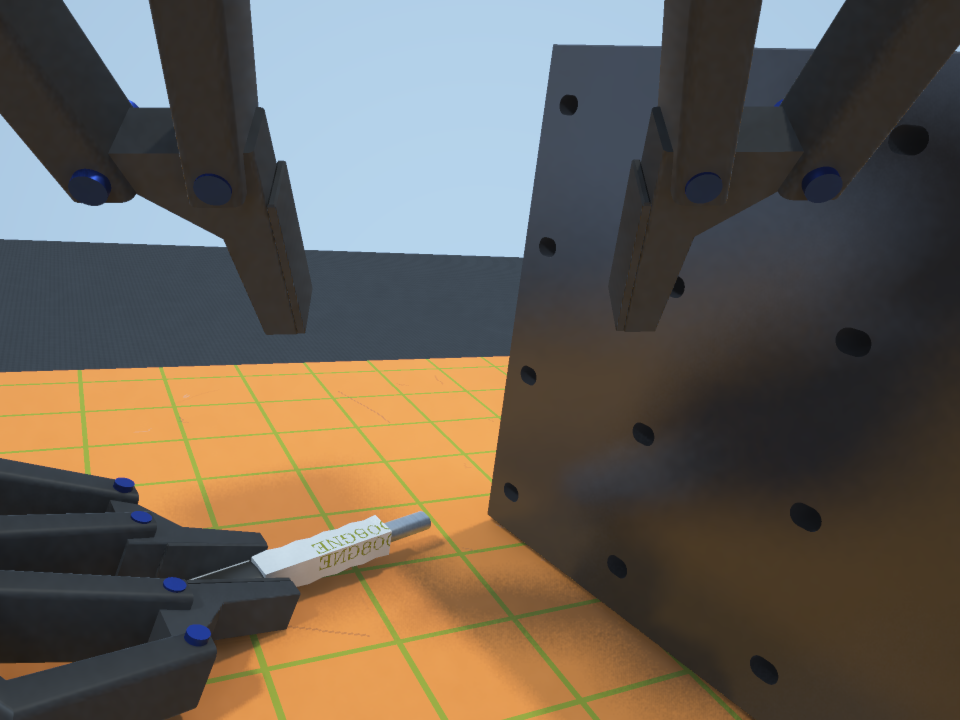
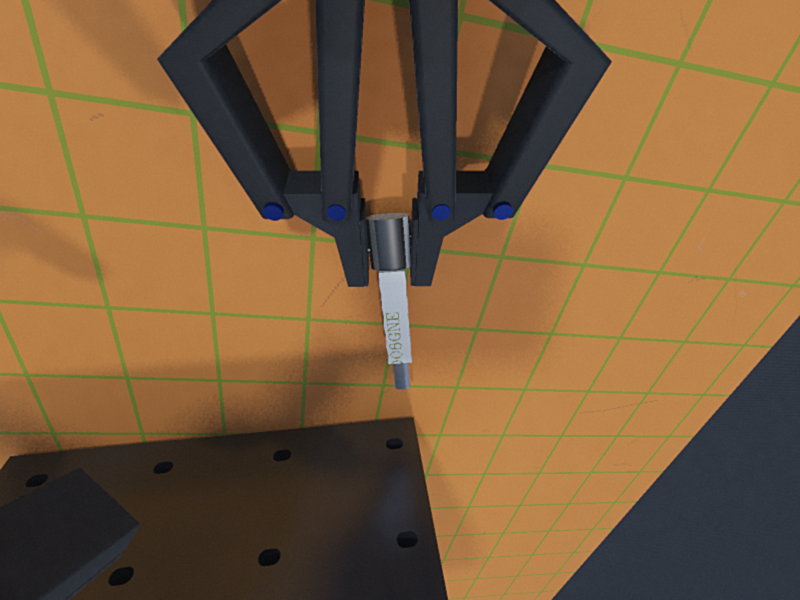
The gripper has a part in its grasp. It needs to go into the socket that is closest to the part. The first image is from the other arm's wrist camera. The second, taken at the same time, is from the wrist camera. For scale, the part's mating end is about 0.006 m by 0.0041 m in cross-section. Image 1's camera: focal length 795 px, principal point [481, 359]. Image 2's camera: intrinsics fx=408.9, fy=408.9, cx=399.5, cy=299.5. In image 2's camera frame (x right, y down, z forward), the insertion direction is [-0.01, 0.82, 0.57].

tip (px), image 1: [424, 519]
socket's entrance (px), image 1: [511, 492]
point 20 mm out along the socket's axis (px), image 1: [454, 505]
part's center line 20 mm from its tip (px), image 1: [363, 541]
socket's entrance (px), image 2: [394, 443]
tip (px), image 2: [402, 385]
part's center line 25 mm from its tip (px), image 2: [397, 331]
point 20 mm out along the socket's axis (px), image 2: [394, 409]
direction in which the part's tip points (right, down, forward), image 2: [0.07, 0.84, 0.53]
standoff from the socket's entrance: 27.0 mm
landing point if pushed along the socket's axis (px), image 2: [401, 432]
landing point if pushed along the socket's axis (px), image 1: [501, 501]
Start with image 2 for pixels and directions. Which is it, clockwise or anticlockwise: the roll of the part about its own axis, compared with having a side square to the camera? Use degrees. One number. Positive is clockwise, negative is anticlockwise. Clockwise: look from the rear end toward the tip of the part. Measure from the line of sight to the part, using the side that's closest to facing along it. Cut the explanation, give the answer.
2
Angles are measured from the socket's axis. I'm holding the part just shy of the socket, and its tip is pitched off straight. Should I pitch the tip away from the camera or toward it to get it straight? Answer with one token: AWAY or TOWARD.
AWAY
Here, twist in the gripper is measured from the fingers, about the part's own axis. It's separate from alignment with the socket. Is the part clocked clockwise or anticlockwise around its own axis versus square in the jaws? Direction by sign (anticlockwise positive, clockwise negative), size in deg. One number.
0
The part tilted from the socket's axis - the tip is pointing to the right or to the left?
right
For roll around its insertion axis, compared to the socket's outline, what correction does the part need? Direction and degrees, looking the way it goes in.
Counterclockwise 6°
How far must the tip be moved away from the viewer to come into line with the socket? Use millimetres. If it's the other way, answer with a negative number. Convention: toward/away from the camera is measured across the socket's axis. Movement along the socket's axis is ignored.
-5.3
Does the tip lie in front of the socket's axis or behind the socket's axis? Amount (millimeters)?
5.3 mm behind
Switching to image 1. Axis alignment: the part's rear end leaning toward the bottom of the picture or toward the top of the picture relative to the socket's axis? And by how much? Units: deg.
5° down
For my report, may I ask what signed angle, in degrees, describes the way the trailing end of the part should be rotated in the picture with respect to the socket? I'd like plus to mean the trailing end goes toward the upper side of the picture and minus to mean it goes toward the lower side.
+5°
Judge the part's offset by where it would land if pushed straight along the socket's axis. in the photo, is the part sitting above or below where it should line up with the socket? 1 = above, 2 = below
2
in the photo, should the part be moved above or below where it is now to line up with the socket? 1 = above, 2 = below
1
